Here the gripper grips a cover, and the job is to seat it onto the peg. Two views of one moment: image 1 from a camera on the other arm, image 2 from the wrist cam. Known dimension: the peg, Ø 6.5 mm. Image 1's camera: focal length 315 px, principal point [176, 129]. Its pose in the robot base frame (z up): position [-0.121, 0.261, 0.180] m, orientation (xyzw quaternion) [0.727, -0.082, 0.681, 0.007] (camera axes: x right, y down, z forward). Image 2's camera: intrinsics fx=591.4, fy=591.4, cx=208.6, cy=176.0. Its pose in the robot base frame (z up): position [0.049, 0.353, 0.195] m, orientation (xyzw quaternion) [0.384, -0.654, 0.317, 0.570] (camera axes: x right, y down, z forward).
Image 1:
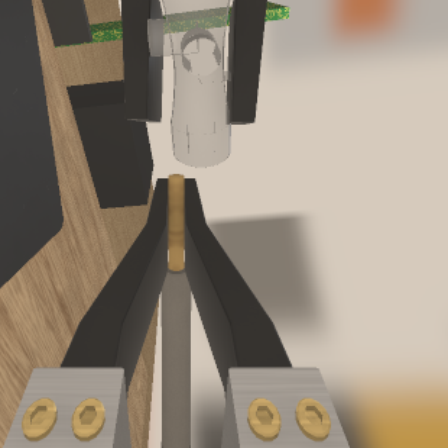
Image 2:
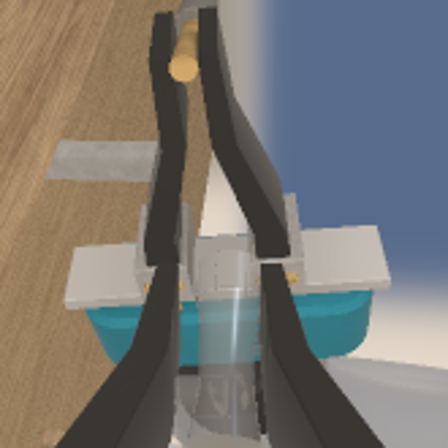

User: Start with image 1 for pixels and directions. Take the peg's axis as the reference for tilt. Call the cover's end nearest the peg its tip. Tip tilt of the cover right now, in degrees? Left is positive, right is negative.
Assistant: -3.2°
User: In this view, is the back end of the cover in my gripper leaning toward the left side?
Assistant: Yes
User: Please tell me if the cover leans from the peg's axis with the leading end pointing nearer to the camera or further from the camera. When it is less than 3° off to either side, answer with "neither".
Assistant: further
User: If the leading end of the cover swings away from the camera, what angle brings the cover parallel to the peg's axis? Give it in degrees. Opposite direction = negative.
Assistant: -25.8
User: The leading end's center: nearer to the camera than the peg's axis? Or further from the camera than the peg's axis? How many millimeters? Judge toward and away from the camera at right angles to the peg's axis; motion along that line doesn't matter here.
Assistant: nearer, 43.2 mm
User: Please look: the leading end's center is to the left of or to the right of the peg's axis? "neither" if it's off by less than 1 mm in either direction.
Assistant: right
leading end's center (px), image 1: [201, 151]
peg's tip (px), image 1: [176, 175]
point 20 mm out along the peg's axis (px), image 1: [176, 126]
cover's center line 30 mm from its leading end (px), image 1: [197, 36]
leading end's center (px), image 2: [230, 265]
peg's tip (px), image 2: [183, 68]
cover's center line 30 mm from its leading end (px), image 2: [225, 395]
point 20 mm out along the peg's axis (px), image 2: [175, 97]
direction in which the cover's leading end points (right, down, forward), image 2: [0.06, -0.80, 0.60]
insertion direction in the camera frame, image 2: [0.04, -0.45, 0.89]
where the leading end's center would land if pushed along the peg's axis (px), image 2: [231, 228]
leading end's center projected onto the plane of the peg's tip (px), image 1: [201, 210]
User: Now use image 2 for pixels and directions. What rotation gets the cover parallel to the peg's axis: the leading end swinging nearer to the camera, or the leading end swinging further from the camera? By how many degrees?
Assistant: further, 26.0°
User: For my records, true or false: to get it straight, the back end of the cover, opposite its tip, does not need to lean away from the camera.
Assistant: True
